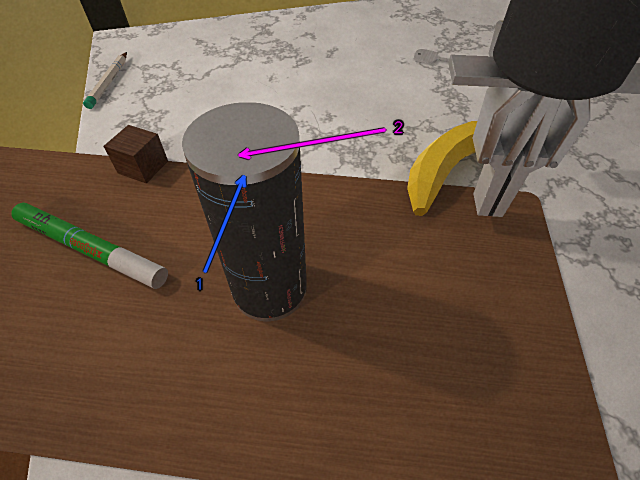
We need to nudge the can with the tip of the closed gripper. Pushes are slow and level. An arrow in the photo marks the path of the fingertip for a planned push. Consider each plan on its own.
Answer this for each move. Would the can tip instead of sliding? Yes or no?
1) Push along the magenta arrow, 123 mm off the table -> Yes
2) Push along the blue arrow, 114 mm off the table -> Yes
